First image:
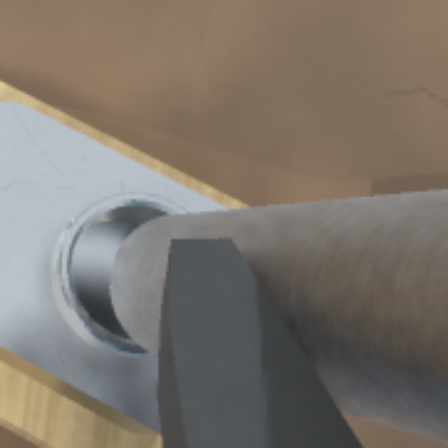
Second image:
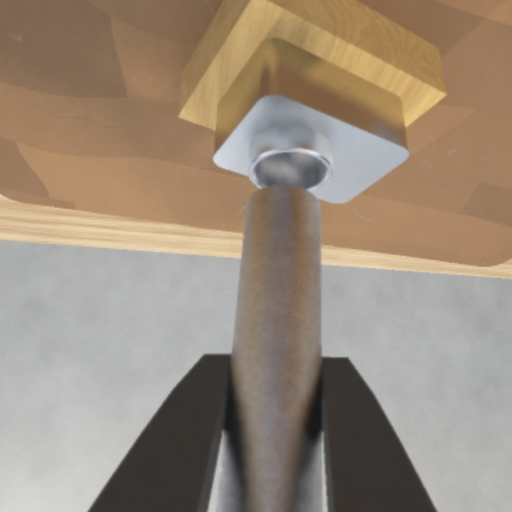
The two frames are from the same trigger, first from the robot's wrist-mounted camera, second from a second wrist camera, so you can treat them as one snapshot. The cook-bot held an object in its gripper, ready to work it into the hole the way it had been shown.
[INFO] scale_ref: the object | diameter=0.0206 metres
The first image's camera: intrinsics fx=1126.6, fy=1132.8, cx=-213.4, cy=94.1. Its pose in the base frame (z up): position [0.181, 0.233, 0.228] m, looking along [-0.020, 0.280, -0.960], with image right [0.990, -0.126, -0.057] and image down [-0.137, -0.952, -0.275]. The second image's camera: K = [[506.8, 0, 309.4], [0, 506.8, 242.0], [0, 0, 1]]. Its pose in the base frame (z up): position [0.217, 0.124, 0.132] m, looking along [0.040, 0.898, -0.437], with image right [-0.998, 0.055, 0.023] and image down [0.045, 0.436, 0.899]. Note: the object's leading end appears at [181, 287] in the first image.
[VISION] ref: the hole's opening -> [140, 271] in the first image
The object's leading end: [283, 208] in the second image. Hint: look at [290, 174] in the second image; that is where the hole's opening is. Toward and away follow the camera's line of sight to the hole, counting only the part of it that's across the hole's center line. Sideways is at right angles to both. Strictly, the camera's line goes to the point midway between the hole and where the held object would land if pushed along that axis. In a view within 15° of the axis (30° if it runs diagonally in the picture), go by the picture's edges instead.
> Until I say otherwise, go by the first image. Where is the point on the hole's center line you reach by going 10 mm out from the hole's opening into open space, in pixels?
[156, 262]

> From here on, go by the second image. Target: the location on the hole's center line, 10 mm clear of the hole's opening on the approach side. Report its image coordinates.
[290, 204]

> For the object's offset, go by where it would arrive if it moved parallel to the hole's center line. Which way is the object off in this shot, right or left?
It's off to the left.

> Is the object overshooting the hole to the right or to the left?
left

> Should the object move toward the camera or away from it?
away

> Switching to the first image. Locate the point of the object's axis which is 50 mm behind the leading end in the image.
[349, 304]

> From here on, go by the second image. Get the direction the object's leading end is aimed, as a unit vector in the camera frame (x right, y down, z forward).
[0.01, -0.83, 0.56]

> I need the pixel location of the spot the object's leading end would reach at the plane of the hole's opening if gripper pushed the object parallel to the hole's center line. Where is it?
[283, 166]

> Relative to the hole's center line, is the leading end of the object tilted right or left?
right

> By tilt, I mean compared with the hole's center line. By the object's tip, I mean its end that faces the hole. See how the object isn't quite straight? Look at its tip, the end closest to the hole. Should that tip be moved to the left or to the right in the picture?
Left

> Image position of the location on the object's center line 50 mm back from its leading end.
[275, 388]

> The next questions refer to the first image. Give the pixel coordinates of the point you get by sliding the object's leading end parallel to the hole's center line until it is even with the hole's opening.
[156, 297]

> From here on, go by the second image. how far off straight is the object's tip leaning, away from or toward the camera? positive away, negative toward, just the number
+8°
